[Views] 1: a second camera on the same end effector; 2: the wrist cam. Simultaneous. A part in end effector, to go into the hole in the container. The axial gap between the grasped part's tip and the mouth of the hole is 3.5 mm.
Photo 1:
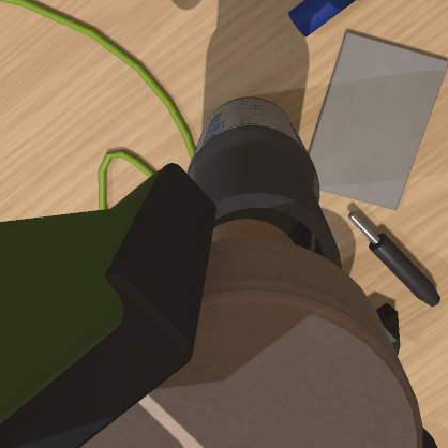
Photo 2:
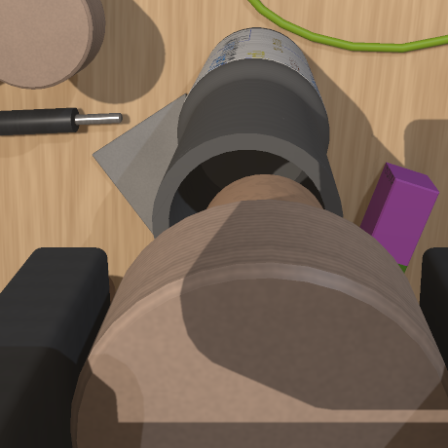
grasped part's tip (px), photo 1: x=246, y=272
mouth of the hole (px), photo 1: x=256, y=274
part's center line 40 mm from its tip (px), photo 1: x=248, y=437
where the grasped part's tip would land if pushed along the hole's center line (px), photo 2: x=264, y=223
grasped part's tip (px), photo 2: x=264, y=233
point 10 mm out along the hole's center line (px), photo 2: x=245, y=253
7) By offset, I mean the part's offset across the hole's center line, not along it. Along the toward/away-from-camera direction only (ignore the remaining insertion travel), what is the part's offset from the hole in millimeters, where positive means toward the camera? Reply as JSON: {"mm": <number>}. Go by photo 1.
{"mm": 2}
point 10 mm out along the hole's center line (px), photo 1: x=258, y=300
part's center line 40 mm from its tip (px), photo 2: x=264, y=422
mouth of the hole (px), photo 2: x=247, y=224
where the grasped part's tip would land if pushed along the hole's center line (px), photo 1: x=246, y=264
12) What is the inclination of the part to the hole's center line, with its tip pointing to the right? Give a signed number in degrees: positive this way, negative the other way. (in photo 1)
0
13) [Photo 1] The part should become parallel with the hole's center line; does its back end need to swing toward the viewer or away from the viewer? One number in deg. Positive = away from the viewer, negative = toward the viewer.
0
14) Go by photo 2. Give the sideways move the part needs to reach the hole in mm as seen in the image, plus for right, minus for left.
-3 mm
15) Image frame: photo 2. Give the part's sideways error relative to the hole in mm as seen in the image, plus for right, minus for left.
+3 mm
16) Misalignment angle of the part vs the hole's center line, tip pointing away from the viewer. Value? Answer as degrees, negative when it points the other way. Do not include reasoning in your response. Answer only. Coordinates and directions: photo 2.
0
